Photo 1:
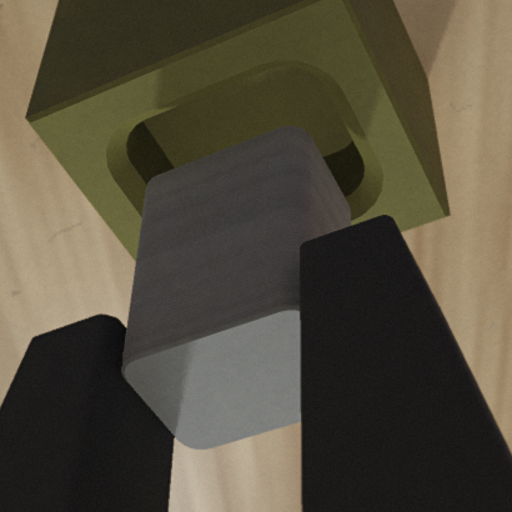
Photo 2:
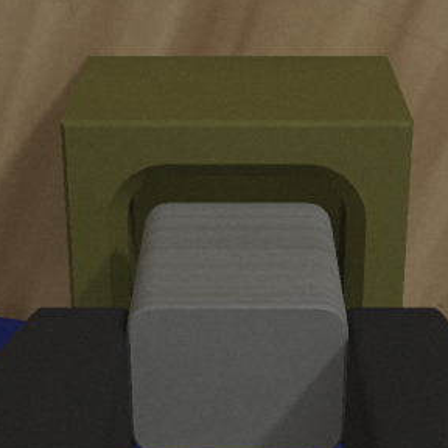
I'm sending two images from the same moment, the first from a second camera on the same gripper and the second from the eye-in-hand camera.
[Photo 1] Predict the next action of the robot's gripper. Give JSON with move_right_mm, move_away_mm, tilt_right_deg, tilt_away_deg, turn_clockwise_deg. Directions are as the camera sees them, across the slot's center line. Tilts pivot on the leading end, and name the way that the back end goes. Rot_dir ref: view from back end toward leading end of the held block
{"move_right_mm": -0.4, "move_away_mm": -0.9, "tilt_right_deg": 0, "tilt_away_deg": 0, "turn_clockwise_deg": 0}
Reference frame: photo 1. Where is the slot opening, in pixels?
(246, 171)
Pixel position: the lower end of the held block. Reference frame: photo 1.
(249, 200)
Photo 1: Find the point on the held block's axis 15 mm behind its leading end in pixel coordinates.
(245, 322)
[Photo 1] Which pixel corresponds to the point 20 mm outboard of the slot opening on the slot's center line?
(239, 334)
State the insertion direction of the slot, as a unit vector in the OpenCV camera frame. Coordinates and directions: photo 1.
[0.00, -0.71, 0.71]
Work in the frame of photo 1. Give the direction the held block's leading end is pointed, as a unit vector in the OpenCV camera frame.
[0.00, -0.71, 0.71]
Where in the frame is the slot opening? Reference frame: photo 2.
(236, 267)
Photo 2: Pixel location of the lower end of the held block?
(238, 269)
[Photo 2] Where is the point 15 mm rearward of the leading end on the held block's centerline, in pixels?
(237, 344)
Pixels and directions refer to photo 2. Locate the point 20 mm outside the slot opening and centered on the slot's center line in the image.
(236, 368)
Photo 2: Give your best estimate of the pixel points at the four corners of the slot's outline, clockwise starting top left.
(124, 181), (349, 182), (343, 347), (130, 347)
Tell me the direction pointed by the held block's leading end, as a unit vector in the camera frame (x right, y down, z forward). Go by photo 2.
[0.00, -0.45, 0.89]
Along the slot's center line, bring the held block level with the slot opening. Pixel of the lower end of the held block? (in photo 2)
(238, 256)
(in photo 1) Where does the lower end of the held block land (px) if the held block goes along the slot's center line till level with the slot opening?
(249, 179)
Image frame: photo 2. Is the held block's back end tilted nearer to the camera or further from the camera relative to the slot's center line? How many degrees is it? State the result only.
0°
